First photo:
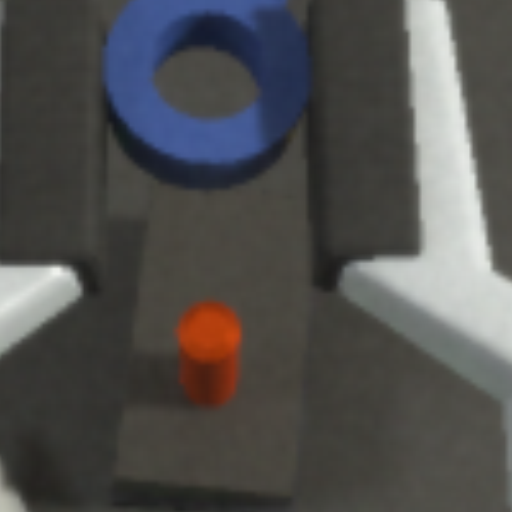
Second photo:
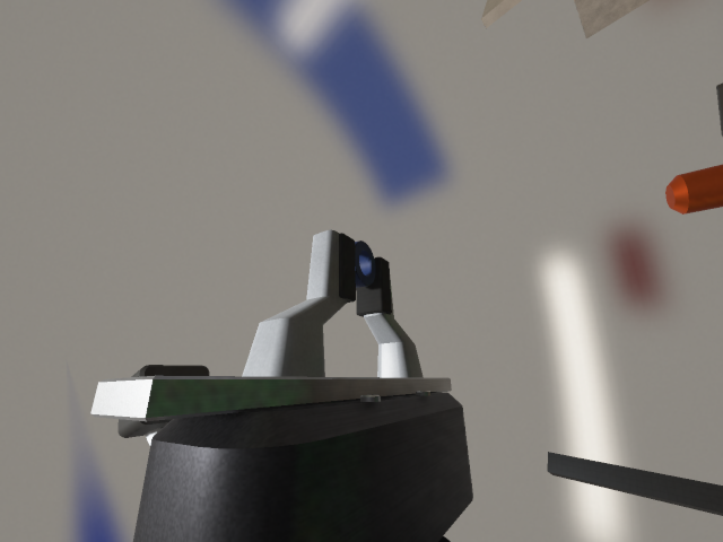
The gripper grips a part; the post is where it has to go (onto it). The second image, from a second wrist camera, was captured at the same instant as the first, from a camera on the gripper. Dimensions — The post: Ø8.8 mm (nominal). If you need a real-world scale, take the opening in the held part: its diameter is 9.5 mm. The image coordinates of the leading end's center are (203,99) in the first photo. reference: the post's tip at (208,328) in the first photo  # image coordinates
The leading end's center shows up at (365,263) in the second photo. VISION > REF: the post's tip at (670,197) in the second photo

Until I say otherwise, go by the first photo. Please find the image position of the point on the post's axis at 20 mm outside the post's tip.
(208,290)
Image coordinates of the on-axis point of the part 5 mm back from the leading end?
(206,75)
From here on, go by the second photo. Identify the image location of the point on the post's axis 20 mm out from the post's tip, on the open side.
(564,219)
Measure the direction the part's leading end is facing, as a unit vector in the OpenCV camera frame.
[0.87, -0.14, -0.46]
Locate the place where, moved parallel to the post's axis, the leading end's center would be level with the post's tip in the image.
(670,197)
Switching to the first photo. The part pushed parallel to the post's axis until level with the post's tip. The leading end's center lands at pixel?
(207,328)
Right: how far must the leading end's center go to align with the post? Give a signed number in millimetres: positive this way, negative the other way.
+0.1
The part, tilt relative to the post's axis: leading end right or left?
Left
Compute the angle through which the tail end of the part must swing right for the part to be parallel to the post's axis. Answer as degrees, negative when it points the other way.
-4
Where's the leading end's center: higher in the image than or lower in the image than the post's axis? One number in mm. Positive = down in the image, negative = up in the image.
+0.1
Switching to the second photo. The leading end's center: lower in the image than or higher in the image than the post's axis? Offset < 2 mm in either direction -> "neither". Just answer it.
neither
